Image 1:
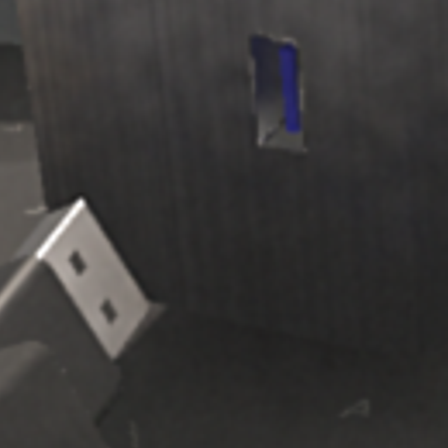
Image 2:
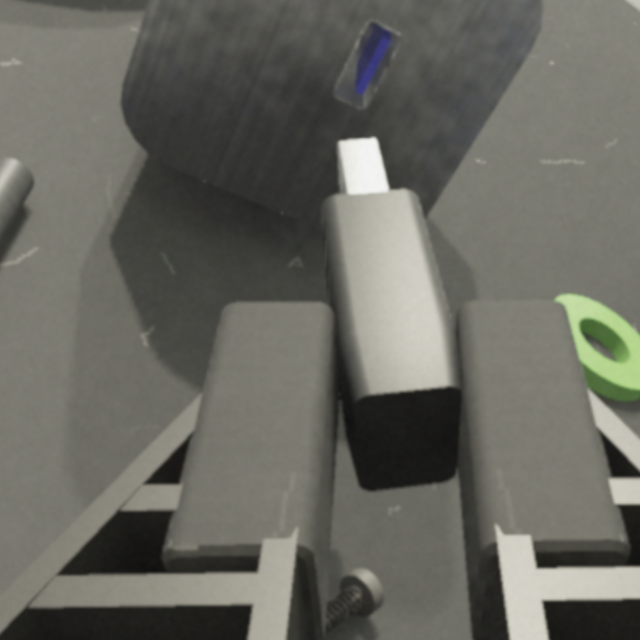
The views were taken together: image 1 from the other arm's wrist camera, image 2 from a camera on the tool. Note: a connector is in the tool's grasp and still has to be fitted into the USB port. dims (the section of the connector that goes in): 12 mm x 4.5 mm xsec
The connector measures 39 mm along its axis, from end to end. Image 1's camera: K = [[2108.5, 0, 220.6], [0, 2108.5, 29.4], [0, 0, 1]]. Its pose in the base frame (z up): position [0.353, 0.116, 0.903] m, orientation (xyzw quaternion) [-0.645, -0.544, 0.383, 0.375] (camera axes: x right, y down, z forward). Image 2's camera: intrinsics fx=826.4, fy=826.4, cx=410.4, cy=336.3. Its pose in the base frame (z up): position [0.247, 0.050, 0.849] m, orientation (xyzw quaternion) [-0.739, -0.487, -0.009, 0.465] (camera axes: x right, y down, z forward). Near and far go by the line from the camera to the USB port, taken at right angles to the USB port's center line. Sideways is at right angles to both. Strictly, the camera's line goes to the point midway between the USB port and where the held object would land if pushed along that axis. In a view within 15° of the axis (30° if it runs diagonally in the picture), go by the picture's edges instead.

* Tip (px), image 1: (98, 261)
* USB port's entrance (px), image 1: (277, 93)
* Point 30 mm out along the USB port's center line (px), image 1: (129, 235)
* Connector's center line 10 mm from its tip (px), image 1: (53, 320)
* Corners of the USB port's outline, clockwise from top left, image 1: (250, 35), (295, 42), (304, 151), (260, 143)
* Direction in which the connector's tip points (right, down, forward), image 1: [0.34, -0.42, 0.84]
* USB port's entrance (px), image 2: (367, 66)
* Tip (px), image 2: (358, 184)
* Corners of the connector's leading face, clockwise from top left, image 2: (337, 140), (376, 137), (378, 223), (342, 227)
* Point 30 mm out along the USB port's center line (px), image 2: (362, 164)
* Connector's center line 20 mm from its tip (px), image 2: (380, 295)
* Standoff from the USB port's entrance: 35.0 mm
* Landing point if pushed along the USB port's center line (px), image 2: (365, 65)
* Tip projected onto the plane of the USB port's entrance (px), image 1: (274, 93)
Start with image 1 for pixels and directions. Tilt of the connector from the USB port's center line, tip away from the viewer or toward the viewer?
Away
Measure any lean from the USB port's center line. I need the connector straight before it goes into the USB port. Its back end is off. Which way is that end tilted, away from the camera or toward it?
Toward the camera.
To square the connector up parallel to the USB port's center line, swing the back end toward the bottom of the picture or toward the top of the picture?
Up
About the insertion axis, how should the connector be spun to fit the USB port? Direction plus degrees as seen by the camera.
CW 27°
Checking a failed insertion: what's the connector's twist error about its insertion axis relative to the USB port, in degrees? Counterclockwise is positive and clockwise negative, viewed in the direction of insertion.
27°
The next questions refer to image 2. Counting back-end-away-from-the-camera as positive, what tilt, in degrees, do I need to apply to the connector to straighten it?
-3 degrees
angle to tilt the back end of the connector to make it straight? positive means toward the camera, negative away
+3°
